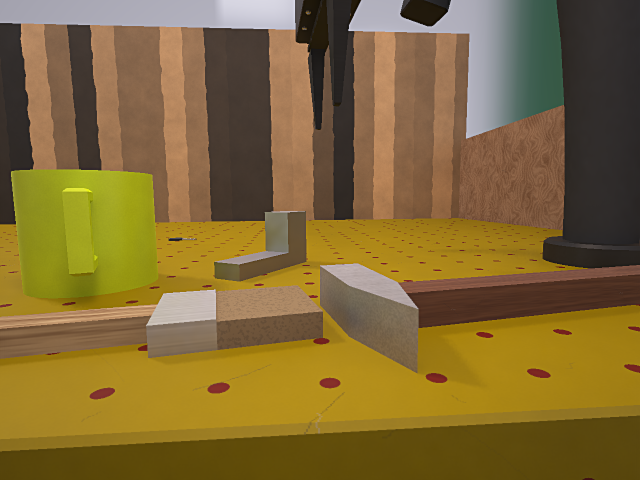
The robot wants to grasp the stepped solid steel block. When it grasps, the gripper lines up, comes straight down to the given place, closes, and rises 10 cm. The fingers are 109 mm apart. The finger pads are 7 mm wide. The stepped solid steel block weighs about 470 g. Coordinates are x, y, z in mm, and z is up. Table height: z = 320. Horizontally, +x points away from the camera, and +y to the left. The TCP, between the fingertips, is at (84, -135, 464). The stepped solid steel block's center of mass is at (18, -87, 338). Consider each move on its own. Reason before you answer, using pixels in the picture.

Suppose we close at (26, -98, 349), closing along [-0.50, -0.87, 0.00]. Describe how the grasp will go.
Open fingertips: (243, 231) and (340, 236)
Their height above the table: 29 mm
Way in: clear.
The fingers overlap it by 20 mm from their tips.
Width at the pads: 25 mm
Once gripped, the pads press on it head-on.
Weight: about 470 g
Center of mass: (275, 246), 12 mm horizontally from the middle of where it's gripped
The pads can hold that.
Answer: It's held firmly, and lifts cleanly.

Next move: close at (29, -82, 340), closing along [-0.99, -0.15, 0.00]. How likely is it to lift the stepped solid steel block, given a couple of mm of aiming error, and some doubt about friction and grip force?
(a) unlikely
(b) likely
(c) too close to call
Open fingertips: (270, 237) and (272, 251)
Their height above the table: 20 mm
Way in: clear.
The fingers overlap it by 29 mm from their tips.
They meet a corner or a slope.
That's too steep for friction to hold.
Answer: a

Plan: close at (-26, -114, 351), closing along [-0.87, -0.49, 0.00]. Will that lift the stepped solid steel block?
Open fingertips: (276, 232) and (341, 244)
Their height above the table: 31 mm
Way in: a finger hits the stepped solid steel block at (272, 212).
Answer: No.

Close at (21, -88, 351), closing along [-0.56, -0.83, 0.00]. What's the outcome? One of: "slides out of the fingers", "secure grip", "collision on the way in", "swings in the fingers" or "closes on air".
Open fingertips: (234, 230) and (326, 235)
Their height above the table: 31 mm
Way in: clear.
The fingers overlap it by 18 mm from their tips.
Width at the pads: 25 mm
Once gripped, the pads press on it head-on.
Weight: about 470 g
Center of mass: (275, 246), 3 mm horizontally from the middle of where it's gripped
The pads can hold that.
Answer: secure grip

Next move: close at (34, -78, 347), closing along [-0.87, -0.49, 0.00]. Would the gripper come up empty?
Open fingertips: (249, 230) and (293, 240)
Their height above the table: 27 mm
Way in: clear.
The fingers overlap it by 22 mm from their tips.
They meet a corner or a slope.
That's too steep for friction to hold.
Answer: Yes
